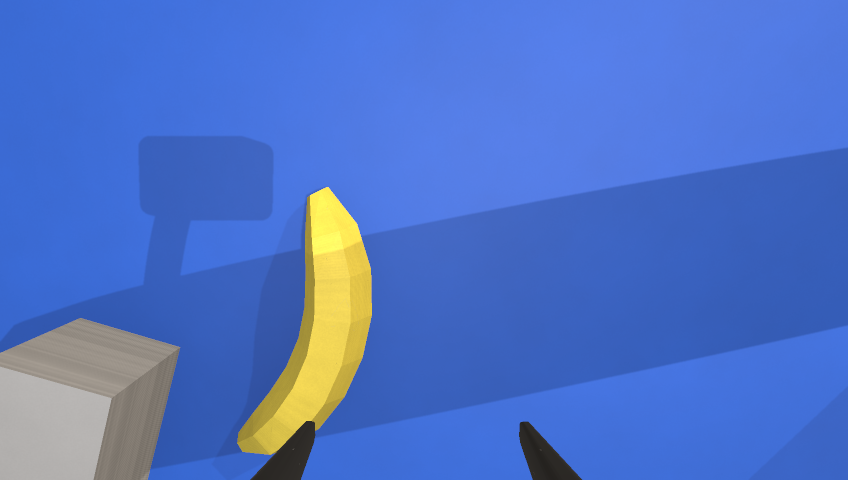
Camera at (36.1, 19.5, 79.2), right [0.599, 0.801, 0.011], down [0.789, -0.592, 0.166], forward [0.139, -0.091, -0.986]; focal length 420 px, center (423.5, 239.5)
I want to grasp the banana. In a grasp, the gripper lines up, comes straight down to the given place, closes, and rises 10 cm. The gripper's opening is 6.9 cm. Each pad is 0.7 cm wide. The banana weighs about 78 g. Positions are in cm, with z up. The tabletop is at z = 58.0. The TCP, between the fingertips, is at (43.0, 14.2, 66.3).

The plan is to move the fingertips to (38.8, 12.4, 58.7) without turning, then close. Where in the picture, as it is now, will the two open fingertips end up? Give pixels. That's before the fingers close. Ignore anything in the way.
(270, 298) and (407, 299)

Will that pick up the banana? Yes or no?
Yes
